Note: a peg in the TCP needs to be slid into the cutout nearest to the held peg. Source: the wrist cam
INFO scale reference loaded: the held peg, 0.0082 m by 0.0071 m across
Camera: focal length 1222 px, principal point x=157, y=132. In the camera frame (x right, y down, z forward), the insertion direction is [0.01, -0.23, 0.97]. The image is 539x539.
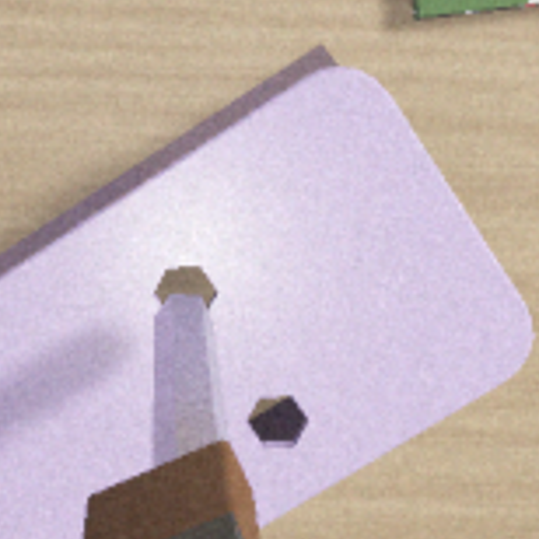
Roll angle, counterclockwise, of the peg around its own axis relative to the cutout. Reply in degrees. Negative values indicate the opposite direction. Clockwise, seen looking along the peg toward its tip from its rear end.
-10

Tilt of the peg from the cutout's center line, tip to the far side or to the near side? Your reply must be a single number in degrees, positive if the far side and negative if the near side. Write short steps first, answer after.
Tip at x=183, y=319
30 mm back along its center line: x=189, y=408
If it were straight, that would be at x=187, y=419
The difference has a component of 11.1 px to the near side
At about 8.12 px/mm, that's 11.1 / 8.12 = 1.4 mm
Its rear end leans asin(1.4 / 30) = 3° that way, so its tip points to the far side
So: 3

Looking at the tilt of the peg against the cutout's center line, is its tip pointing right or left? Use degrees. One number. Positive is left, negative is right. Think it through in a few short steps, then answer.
Tip at x=183, y=319
30 mm back along its center line: x=189, y=408
If it were straight, that would be at x=187, y=419
The difference has a component of 1.9 px right
At about 8.81 px/mm, that's 1.9 / 8.81 = 0.2 mm
Its rear end leans asin(0.2 / 30) = 0° that way
So: 0

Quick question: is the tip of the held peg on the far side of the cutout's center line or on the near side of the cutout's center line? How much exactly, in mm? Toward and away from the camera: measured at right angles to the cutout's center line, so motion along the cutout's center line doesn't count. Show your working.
Tip at x=183, y=319, cutout at x=185, y=293
Gap along the axis ≈ 7.3 mm
Pushed straight in, it lands at x=182, y=300
Its miss has a component of 6.4 px to the far side
Scale that way ≈ 6.58 px/mm
Offset = 6.4 / 6.58 = 1.0 mm
So: 1.0 mm to the far side

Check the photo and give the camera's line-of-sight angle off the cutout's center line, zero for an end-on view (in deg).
21

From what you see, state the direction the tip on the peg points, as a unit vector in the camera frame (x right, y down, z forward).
[0.00, -0.18, 0.98]

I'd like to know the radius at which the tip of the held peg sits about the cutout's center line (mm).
1.1
